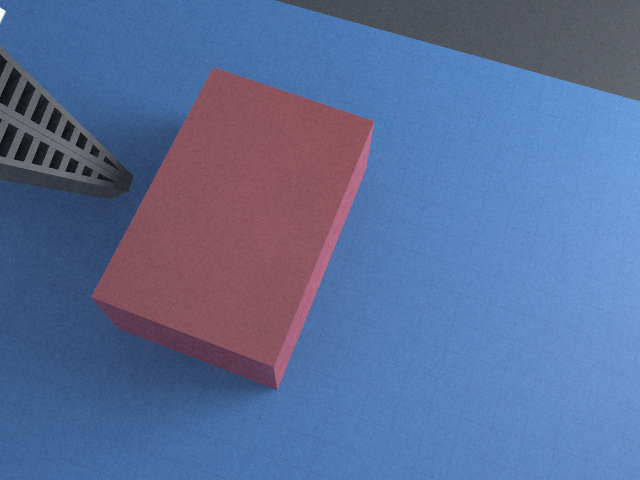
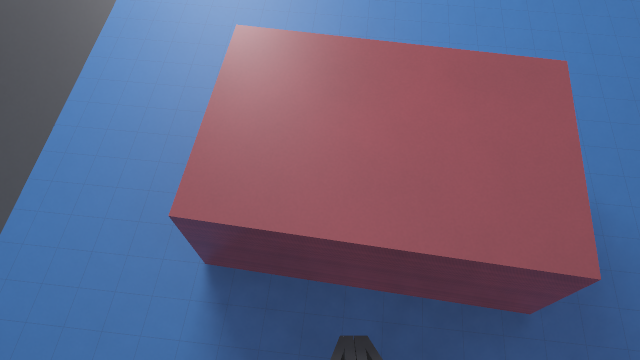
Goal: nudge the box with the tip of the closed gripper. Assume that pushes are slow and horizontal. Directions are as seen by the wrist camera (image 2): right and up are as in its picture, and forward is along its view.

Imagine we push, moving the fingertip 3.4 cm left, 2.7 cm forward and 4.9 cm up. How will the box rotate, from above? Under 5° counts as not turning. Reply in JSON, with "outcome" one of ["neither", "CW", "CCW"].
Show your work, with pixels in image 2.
The push goes from (353, 358) to (257, 201).
In image 2, it goes mostly up.
The center of mass is at (379, 166). Projected to the push's height, it's at (376, 180).
The push's line passes left of the center of mass.
Pushing up, left of the center of mass, turns it clockwise.
Answer: {"outcome": "CW"}
